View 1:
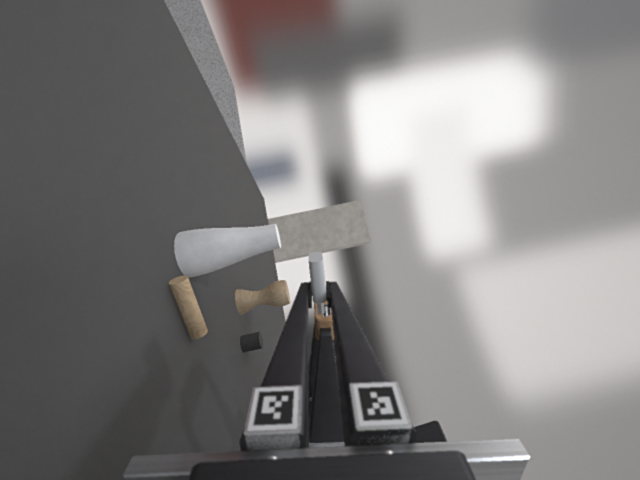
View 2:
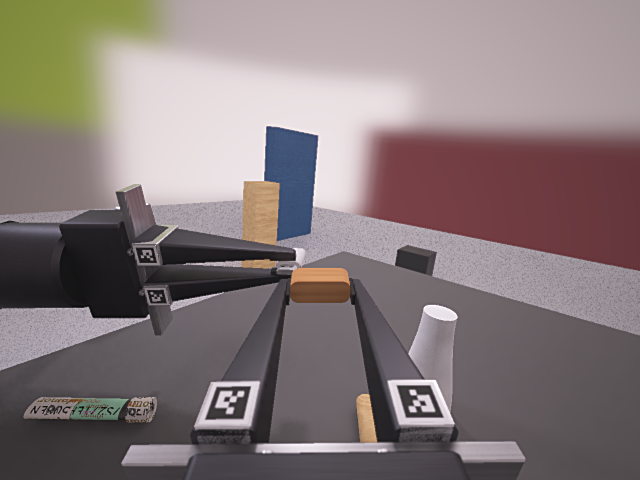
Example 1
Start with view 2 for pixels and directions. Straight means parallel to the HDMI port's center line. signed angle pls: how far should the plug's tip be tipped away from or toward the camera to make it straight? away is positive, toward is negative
+3°

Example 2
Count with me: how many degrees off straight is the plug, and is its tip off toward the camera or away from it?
3 degrees, toward the camera.

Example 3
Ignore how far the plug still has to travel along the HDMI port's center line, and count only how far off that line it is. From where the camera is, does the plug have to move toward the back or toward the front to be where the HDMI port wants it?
front

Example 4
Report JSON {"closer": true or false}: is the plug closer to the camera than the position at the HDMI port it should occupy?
{"closer": false}

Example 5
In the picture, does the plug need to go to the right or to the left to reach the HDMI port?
It needs to go to the right.

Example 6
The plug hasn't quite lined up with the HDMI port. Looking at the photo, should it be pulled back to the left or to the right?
It should be pulled back to the right.

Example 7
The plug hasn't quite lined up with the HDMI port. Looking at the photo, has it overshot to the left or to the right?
It has overshot to the left.

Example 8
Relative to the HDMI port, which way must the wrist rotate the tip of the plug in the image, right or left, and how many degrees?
Right, 7 degrees

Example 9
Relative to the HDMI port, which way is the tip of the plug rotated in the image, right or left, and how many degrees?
Left, 7 degrees
